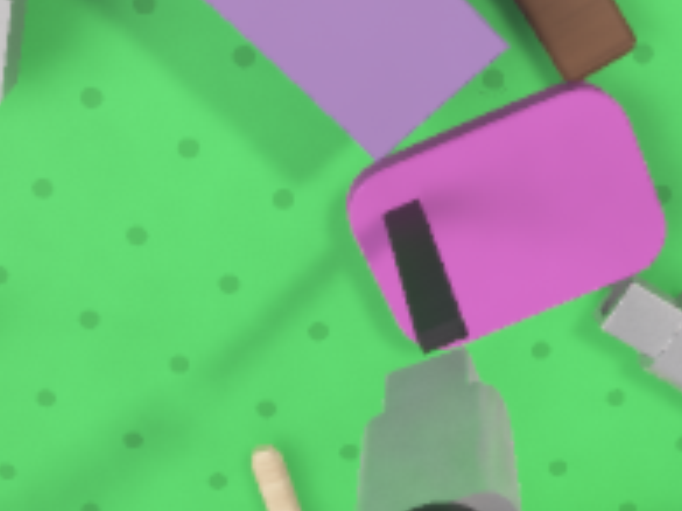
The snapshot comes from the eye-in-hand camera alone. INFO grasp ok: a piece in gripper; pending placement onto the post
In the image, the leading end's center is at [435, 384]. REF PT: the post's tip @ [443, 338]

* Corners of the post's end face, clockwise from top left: [417, 339], [460, 321], [468, 337], [425, 355]
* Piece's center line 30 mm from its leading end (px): [437, 471]
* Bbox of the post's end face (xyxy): [417, 321, 468, 355]
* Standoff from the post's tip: 15.2 mm
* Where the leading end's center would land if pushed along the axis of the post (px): [424, 345]
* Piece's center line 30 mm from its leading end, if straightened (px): [461, 480]
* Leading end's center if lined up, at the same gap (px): [455, 377]
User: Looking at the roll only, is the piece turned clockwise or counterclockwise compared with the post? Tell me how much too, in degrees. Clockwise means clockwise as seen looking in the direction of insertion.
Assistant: Clockwise, 2°
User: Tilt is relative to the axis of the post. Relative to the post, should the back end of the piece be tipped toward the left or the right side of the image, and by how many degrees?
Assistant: Toward the right side, 6 degrees
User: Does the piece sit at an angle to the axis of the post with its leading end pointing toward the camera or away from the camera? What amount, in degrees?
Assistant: Away, 4°
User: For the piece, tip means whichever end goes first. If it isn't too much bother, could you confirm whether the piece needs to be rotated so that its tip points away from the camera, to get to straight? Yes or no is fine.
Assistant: No
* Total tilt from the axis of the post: 7°
